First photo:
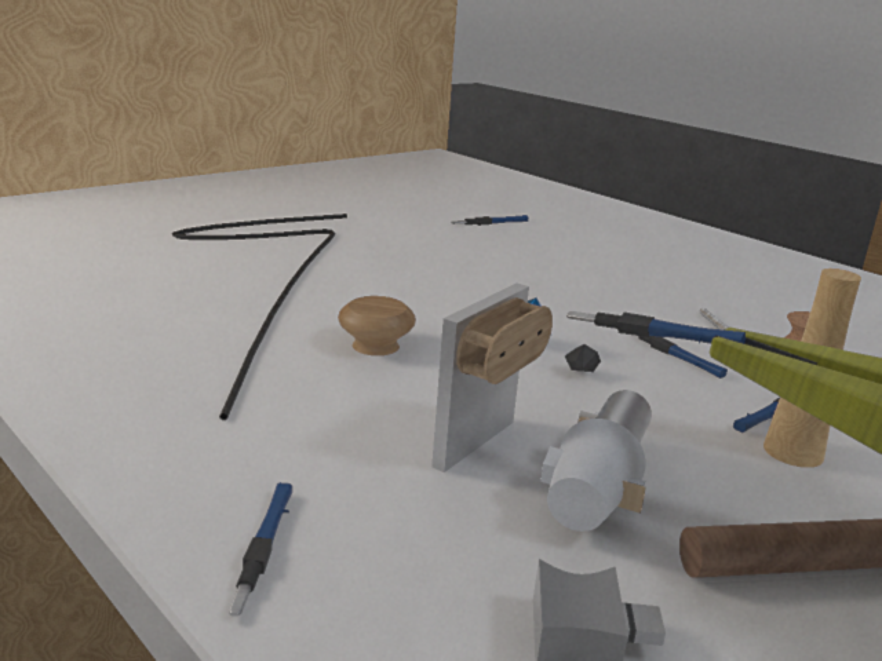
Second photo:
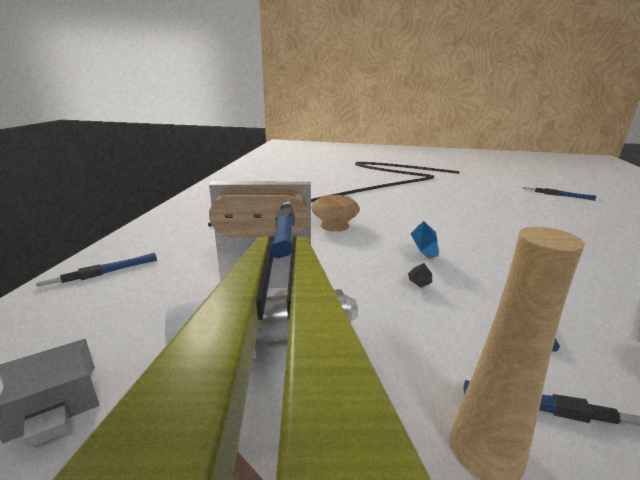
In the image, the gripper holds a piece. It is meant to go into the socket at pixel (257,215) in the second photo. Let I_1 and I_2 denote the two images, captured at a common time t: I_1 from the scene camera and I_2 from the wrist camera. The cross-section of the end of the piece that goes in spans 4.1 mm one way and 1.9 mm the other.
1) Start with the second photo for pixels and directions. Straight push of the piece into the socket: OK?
Not yet. Swing the piece's tail end 8 degrees away from the camera, pivoting on its tip. Turn it 17 degrees clockwise, as seen from its tail end. Shift the piece 13.2 mm left and 14.9 mm away from the camera. Then guide it straight in.

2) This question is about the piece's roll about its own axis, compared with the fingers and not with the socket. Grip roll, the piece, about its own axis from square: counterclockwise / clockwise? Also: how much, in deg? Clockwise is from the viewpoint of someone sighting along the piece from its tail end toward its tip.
Hard to tell from this view: somewhere between 12 degrees counterclockwise and 45 degrees counterclockwise. A closer look or another angle would help.
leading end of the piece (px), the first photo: [567, 314]
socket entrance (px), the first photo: [521, 343]
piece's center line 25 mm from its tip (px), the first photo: [625, 323]
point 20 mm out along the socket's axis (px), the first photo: [565, 357]
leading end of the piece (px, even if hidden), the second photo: [286, 203]
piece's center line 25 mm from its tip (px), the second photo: [285, 215]
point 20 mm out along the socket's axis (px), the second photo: [252, 231]
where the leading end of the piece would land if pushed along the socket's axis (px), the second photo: [287, 196]
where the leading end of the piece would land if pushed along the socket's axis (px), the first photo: [544, 307]

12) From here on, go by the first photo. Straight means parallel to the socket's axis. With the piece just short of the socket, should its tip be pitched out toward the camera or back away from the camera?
Out toward the camera

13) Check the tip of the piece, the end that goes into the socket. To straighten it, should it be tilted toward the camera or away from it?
Toward the camera

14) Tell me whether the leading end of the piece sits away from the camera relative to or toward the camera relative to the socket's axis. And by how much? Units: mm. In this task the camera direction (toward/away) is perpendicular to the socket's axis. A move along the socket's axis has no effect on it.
10.5 mm away
